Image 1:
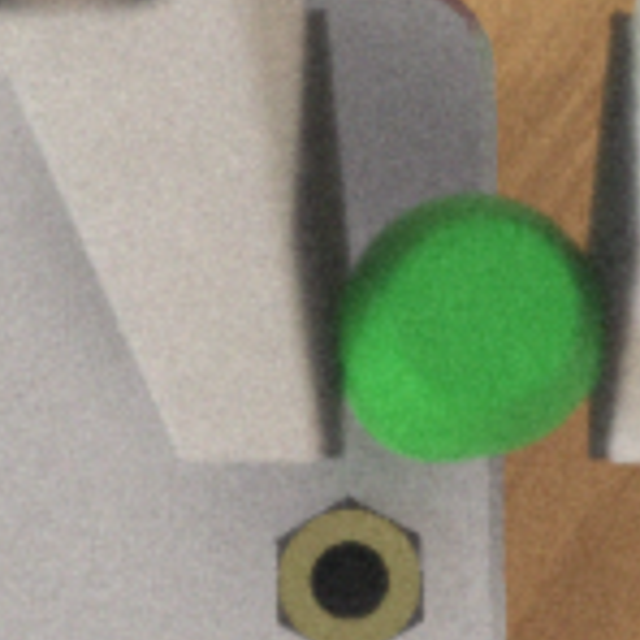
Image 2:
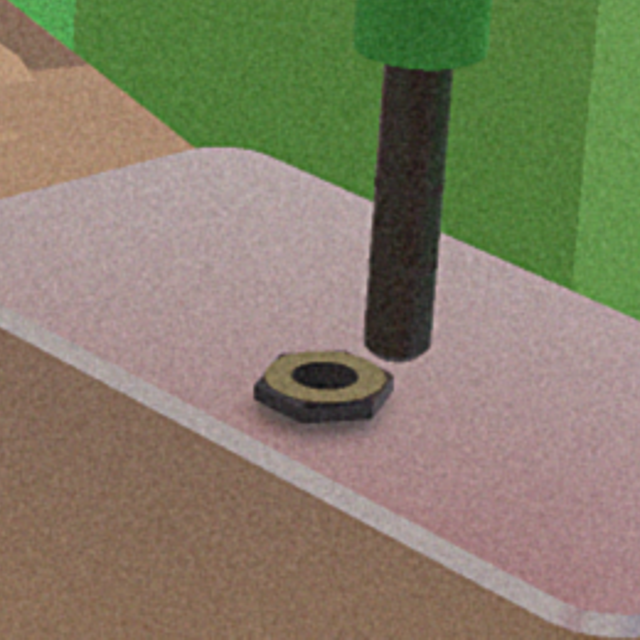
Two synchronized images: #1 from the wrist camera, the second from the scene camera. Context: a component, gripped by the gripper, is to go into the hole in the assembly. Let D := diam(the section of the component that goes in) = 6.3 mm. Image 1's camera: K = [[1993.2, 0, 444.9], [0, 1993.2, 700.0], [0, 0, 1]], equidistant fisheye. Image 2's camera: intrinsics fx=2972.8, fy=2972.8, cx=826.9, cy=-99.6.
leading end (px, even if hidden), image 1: (421, 388)
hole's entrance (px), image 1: (349, 580)
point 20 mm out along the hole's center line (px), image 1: (350, 594)
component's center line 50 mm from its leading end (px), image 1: (457, 344)
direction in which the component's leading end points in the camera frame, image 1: [-0.05, -0.11, 0.99]
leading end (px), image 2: (396, 352)
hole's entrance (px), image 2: (325, 376)
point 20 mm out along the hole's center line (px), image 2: (338, 186)
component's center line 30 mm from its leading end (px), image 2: (420, 47)
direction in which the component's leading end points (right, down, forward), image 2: [-0.11, 0.96, 0.26]
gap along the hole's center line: 9.7 mm
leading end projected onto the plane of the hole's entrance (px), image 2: (388, 447)
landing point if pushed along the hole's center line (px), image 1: (417, 394)
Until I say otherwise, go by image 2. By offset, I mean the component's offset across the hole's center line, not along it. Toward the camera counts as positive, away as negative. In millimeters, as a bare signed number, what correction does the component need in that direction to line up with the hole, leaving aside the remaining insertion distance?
-15.0
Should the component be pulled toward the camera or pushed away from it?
pushed
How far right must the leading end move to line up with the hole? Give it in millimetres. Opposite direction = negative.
-6.5
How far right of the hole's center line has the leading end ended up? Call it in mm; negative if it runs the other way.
6.5
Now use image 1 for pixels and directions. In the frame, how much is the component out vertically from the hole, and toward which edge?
15.3 mm, toward the top edge
